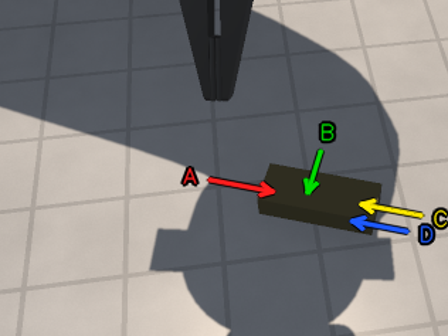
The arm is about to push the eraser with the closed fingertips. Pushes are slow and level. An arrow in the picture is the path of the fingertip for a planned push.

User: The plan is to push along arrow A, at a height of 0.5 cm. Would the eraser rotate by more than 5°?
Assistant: No
